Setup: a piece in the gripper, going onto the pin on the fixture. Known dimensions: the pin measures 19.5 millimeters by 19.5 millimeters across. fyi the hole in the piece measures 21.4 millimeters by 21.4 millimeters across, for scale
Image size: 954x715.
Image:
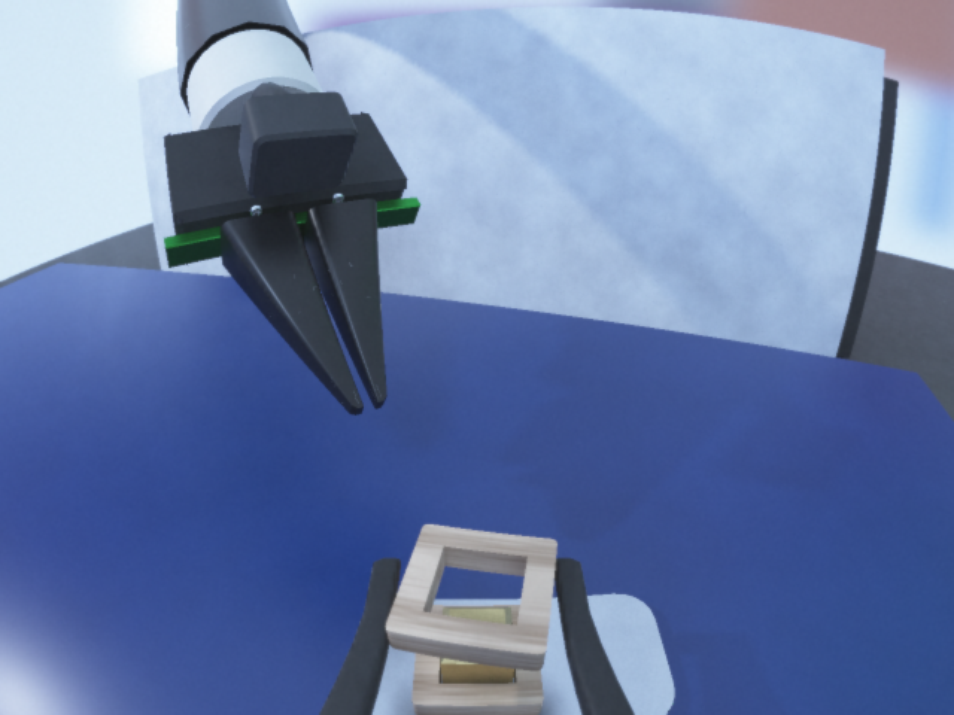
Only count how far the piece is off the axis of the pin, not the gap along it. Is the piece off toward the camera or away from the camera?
toward the camera

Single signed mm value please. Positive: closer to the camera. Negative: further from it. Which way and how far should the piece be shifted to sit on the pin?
-2

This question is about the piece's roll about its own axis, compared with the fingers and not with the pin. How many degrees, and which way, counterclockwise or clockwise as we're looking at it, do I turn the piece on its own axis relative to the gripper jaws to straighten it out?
10.3 degrees counterclockwise

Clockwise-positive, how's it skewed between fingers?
+10.3°

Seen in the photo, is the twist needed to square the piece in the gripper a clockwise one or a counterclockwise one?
It's a counterclockwise twist.

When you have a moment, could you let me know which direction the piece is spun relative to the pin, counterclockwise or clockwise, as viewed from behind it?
Clockwise

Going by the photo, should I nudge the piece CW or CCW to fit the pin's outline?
Nudge it 10.7° CCW.

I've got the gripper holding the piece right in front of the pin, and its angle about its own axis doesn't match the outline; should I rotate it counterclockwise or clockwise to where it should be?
Rotate it 10.7° counterclockwise.
